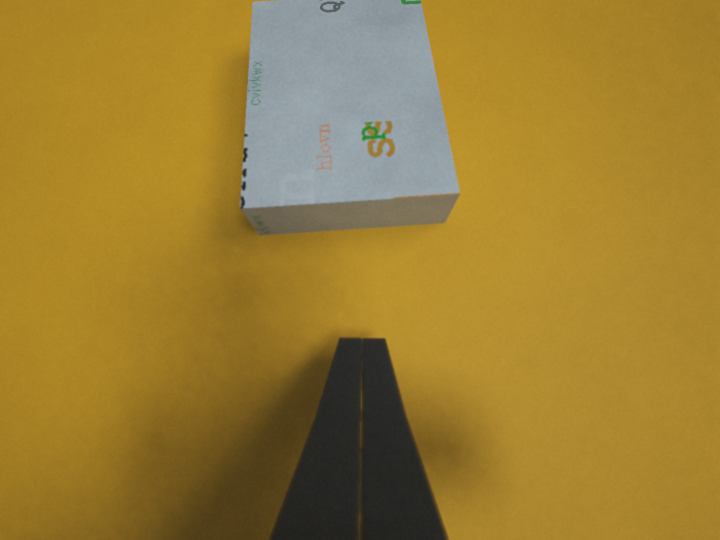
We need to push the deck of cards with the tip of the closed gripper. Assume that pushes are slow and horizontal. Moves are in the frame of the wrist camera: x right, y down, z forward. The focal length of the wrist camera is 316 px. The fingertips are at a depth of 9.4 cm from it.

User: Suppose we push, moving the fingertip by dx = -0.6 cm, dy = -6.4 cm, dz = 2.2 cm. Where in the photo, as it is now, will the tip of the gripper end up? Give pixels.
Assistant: (346, 160)

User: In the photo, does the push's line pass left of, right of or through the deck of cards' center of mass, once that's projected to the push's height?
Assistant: Through it

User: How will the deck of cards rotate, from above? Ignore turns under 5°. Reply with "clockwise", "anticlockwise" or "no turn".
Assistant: no turn

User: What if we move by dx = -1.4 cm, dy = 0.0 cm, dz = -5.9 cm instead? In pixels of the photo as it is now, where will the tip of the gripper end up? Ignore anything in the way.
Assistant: (237, 487)

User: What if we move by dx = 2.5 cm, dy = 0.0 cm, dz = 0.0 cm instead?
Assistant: (447, 349)

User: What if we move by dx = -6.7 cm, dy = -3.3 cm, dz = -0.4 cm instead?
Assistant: (125, 237)
